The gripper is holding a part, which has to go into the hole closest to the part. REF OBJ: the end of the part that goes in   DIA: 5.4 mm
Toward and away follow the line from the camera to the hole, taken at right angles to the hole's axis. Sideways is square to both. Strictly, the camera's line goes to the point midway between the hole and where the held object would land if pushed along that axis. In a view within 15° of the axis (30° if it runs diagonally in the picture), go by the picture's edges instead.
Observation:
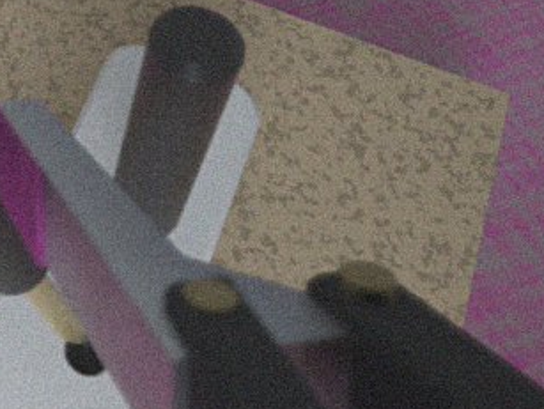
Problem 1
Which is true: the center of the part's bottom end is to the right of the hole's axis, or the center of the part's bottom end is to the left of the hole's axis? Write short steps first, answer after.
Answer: Tip at (80,341), hole at (87,351)
Gap along the axis ≈ 1.2 mm
Pushed straight in, it lands at (80,343)
Its miss has a component of 8.9 px to the left
Scale that way ≈ 5.76 px/mm
Offset = 8.9 / 5.76 = 1.5 mm
Answer: left
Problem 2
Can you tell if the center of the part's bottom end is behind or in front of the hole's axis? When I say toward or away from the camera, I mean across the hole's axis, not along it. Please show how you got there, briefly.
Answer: Tip at (80,341), hole at (87,351)
Gap along the axis ≈ 1.2 mm
Pushed straight in, it lands at (80,343)
Its miss has a component of 5.0 px away from the viewer
Scale that way ≈ 5.36 px/mm
Offset = 5.0 / 5.36 = 0.9 mm
Answer: behind
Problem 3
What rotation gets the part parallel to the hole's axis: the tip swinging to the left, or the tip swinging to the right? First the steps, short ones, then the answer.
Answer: Tip at (80,341)
30 mm back along its center line: (32,280)
If it were straight, that would be at (94,290)
The difference has a component of 62.4 px to the left
At about 6.4 px/mm, that's 62.4 / 6.4 = 9.8 mm
Its top leans asin(9.8 / 30) = 19° that way, so its tip points to the right
Answer: left
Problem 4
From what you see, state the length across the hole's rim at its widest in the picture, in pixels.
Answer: 49
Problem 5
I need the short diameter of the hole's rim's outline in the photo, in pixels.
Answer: 42
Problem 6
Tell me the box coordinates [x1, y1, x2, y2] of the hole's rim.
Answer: [64, 328, 109, 375]
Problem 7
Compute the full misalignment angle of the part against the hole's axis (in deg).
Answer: 19
